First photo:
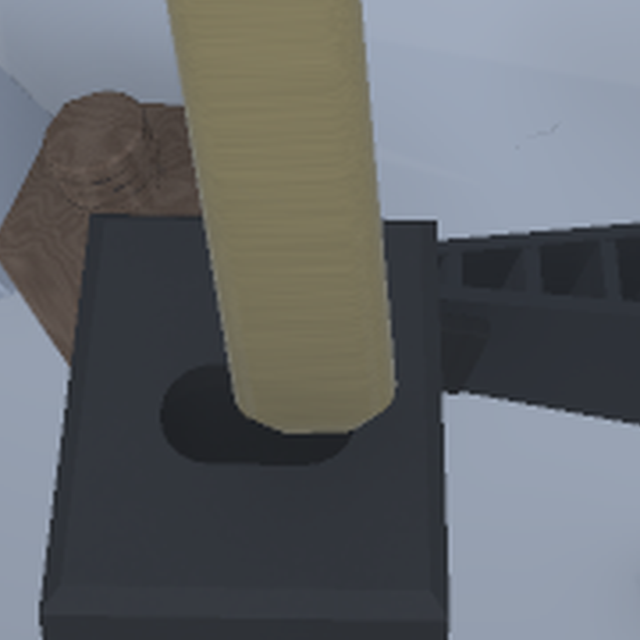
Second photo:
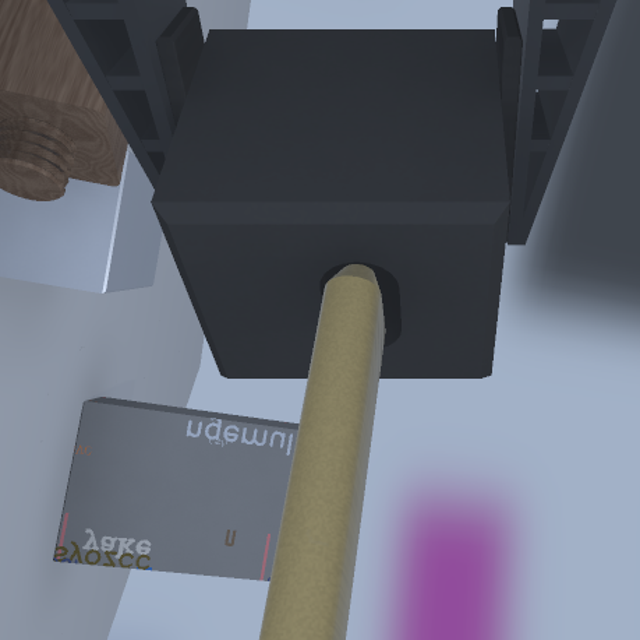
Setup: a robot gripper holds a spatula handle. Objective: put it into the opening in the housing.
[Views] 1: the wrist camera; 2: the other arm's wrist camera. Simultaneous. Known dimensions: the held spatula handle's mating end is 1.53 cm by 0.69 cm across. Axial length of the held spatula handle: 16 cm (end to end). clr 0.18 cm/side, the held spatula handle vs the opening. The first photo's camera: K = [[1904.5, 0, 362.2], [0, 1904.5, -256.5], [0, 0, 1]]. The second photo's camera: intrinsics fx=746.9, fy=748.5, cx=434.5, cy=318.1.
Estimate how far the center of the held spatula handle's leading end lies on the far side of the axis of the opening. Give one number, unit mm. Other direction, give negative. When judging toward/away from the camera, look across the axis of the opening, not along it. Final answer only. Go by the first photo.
-0.3

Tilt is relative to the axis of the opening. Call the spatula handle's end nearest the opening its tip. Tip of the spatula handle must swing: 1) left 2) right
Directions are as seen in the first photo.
1

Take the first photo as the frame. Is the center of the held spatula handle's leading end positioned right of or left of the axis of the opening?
Right

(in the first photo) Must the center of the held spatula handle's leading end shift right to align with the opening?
No

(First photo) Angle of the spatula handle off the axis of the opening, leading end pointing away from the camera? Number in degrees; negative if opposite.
-4

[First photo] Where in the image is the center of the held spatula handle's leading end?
(318, 413)

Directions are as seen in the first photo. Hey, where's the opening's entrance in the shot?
(258, 413)

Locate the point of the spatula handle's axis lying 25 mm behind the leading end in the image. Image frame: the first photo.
(295, 243)

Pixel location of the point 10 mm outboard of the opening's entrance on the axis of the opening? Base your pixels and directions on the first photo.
(258, 356)

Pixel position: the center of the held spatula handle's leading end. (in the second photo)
(360, 285)

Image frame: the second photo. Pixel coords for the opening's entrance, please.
(362, 309)

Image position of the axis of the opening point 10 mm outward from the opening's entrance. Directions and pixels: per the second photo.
(357, 370)

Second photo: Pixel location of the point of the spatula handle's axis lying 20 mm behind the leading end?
(337, 428)

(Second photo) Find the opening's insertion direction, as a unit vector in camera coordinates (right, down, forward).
[0.00, -0.79, 0.62]

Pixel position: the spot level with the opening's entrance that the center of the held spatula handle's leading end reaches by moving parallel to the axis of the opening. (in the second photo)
(360, 281)

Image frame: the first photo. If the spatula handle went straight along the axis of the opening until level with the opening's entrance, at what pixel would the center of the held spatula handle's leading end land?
(318, 417)

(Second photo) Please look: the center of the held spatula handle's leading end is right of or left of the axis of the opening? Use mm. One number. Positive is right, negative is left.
-0.5
